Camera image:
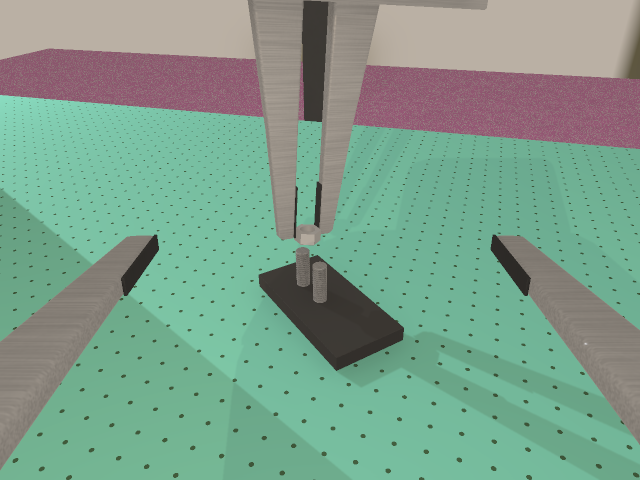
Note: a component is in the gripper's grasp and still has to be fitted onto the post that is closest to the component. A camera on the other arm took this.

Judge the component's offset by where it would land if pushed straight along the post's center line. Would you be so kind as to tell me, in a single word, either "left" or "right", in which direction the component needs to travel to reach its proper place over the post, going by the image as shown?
left
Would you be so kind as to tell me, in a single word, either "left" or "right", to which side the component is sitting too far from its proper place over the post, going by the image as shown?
right
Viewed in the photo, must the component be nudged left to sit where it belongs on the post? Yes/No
Yes
